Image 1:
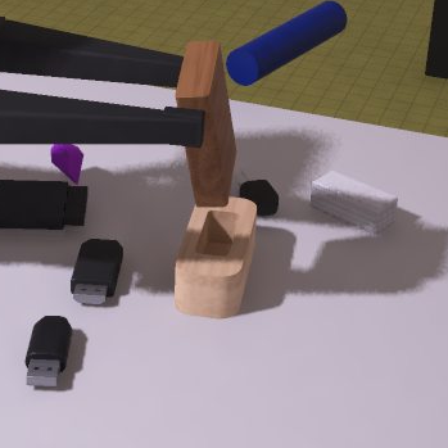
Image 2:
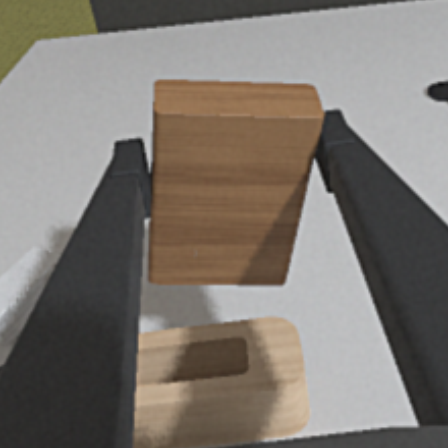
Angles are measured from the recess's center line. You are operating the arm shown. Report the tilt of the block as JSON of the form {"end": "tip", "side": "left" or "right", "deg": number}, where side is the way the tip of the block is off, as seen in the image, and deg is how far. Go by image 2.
{"end": "tip", "side": "left", "deg": 12}

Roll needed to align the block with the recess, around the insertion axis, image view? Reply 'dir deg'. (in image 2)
cw 2

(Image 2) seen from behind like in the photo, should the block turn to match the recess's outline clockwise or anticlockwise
clockwise

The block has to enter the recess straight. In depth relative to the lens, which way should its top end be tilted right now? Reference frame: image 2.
Away from the lens

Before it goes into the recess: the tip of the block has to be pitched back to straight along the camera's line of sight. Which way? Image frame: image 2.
Toward the lens

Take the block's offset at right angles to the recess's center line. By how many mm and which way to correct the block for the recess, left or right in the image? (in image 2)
15.5 mm left

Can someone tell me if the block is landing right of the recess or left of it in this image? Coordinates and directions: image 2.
It's landing right of it.

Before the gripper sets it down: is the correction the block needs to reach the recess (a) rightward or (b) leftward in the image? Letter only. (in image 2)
b
